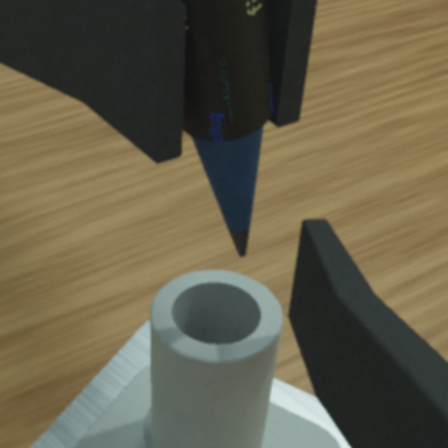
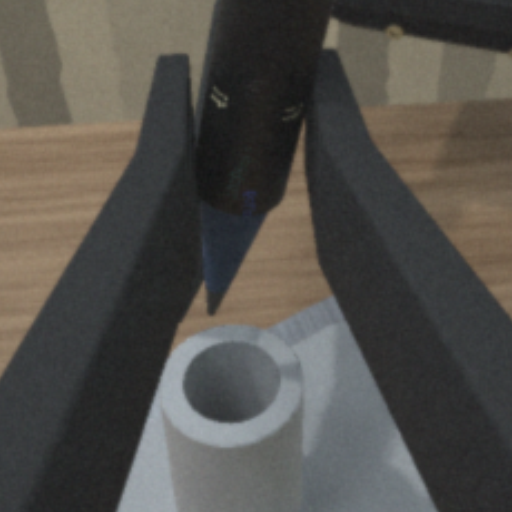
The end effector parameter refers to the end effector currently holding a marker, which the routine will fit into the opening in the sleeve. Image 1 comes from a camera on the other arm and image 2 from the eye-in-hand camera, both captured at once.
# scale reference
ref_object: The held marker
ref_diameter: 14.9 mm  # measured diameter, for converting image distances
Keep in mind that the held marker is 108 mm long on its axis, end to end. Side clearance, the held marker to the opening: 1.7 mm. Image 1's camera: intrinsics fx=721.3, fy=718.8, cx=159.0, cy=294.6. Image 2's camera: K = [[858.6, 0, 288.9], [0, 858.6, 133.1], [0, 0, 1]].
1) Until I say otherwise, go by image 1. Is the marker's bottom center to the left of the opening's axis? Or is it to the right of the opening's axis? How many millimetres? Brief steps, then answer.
Bottom at [242, 254], opening at [216, 312]
Gap along the axis ≈ 16.3 mm
Pushed straight in, it lands at [235, 315]
Its miss has a component of 19.8 px right
Scale that way ≈ 4.91 px/mm
Offset = 19.8 / 4.91 = 4.0 mm
So: right, 4.0 mm

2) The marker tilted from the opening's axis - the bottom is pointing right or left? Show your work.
Bottom at [242, 254]
30 mm back along its center line: [225, 120]
If it were straight, that would be at [257, 110]
The difference has a component of 30.3 px left
At about 6.3 px/mm, that's 30.3 / 6.3 = 4.8 mm
Its top leans asin(4.8 / 30) = 9° that way, so its bottom points right
So: right

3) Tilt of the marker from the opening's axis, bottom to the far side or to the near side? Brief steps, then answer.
If it were straight, the marker would be seen about 50° from end-on
It's seen about 45° from end-on
Its top leans 50 - 45 = 5° to the near side, so its bottom points to the far side
So: far side
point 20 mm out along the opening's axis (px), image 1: [222, 235]
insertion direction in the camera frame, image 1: [0.00, 0.73, 0.68]
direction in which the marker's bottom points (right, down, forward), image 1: [0.17, 0.67, 0.73]
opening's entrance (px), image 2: [231, 380]
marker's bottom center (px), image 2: [211, 312]
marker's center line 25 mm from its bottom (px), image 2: [232, 212]
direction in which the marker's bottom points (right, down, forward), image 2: [-0.19, 0.77, 0.61]
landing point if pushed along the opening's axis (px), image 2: [215, 369]

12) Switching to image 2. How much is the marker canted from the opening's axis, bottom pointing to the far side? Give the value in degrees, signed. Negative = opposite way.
+1

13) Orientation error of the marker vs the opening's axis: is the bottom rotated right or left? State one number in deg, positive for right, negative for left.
-11

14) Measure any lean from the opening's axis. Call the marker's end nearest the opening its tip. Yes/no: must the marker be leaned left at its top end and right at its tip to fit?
yes
